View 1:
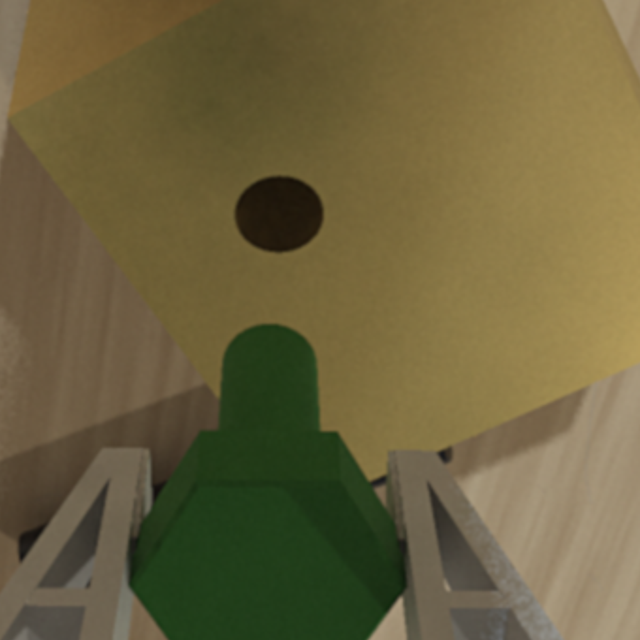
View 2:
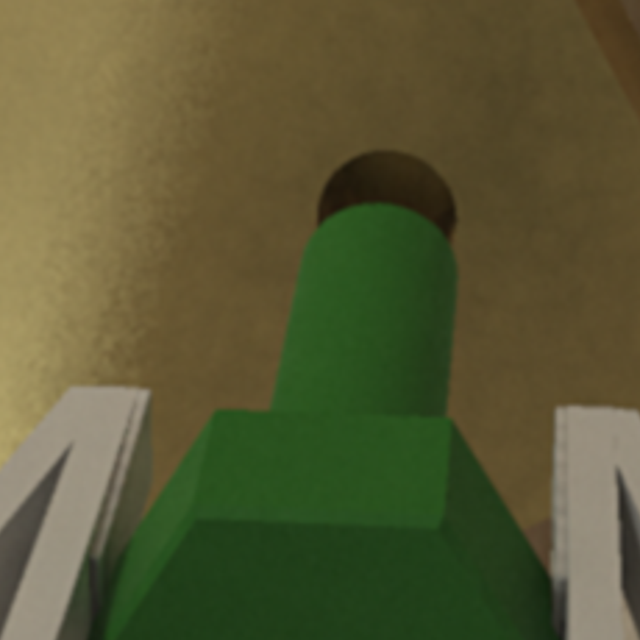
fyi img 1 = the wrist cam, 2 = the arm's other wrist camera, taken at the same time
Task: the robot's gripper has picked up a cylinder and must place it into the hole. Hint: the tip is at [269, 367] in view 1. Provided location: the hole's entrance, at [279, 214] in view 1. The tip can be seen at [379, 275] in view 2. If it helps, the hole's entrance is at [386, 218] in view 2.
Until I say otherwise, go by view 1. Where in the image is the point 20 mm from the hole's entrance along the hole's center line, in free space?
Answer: [283, 304]
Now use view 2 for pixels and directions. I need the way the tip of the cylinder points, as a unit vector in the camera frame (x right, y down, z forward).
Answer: [0.05, -0.37, 0.93]
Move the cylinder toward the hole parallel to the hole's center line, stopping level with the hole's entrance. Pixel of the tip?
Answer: [409, 177]
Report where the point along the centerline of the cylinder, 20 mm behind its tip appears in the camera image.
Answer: [357, 424]
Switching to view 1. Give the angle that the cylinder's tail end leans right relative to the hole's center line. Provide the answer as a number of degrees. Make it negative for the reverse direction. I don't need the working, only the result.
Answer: -1
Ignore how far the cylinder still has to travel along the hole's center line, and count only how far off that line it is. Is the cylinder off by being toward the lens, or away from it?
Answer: Away from the lens, 3.4 mm.
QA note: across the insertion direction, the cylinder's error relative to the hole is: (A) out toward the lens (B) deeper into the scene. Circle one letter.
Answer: B
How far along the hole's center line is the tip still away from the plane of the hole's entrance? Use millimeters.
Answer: 27.7 mm
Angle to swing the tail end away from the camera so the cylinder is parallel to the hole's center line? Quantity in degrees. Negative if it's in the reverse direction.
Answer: 11
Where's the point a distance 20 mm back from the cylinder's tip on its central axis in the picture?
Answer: [269, 448]
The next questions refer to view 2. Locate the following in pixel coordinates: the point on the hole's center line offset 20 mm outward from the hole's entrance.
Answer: [363, 289]
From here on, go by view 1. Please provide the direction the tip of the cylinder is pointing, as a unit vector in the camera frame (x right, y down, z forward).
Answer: [-0.01, -0.49, 0.87]
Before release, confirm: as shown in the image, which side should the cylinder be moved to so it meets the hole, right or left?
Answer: Right
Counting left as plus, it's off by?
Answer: 1.9 mm
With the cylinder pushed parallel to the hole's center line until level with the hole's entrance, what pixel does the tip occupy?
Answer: [265, 238]
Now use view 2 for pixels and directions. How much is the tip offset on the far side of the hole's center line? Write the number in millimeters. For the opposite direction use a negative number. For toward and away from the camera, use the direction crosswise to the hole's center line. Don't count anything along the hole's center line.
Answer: -3.8
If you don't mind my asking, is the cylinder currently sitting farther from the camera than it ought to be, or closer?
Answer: closer
